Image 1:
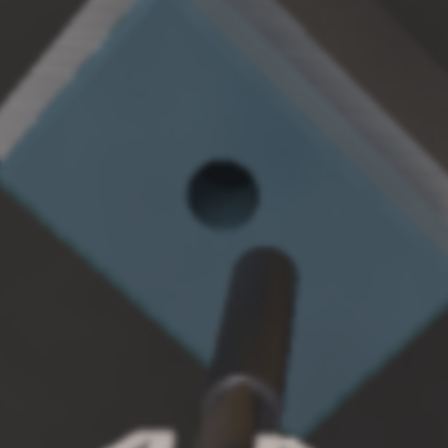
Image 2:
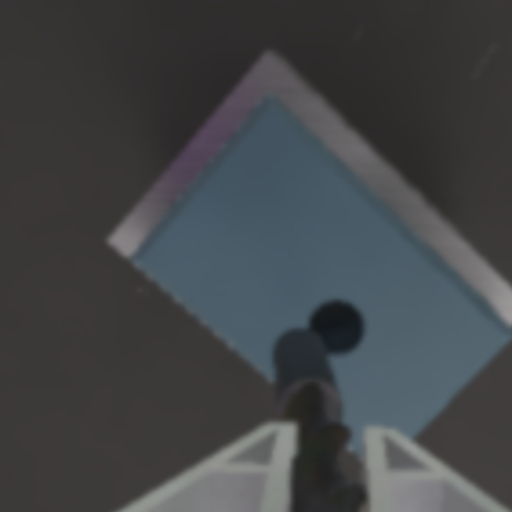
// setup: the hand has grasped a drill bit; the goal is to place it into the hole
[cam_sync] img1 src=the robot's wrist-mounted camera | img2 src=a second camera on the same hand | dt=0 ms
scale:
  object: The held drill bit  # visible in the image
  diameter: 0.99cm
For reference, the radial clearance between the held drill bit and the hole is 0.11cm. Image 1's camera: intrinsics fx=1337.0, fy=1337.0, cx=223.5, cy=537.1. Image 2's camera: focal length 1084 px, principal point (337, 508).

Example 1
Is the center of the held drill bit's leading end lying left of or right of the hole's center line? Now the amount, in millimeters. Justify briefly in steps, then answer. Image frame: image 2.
Leading end at (299, 353), hole at (336, 328)
Gap along the axis ≈ 29.6 mm
Pushed straight in, it lands at (297, 316)
Its miss has a component of 38.9 px left
Scale that way ≈ 4.77 px/mm
Offset = 38.9 / 4.77 = 8.2 mm
Answer: Left, 8.2 mm

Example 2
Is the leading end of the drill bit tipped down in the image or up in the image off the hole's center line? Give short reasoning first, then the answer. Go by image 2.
Leading end at (299, 353)
50 mm back along its center line: (313, 426)
If it were straight, that would be at (303, 444)
The difference has a component of 17.3 px up in the image
At about 6.66 px/mm, that's 17.3 / 6.66 = 2.6 mm
Its rear end leans asin(2.6 / 50) = 3° that way, so its leading end points down in the image
Answer: Down

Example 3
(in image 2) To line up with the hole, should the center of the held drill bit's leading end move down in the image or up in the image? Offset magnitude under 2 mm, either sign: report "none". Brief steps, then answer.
Leading end at (299, 353), hole at (336, 328)
Gap along the axis ≈ 29.6 mm
Pushed straight in, it lands at (297, 316)
Its miss has a component of 12.0 px up in the image
Scale that way ≈ 4.68 px/mm
Offset = 12.0 / 4.68 = 2.6 mm
Answer: Down

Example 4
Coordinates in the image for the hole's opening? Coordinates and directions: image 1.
(222, 195)

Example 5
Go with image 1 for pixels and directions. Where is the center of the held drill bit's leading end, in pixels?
(265, 275)

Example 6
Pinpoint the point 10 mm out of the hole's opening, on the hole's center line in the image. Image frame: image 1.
(218, 214)

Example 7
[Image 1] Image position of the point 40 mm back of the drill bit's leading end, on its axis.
(242, 407)

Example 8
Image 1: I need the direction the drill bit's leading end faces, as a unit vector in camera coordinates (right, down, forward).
[0.09, -0.56, 0.82]

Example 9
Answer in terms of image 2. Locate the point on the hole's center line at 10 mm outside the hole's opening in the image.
(338, 339)

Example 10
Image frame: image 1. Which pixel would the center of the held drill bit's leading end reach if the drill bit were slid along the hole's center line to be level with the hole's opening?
(272, 212)
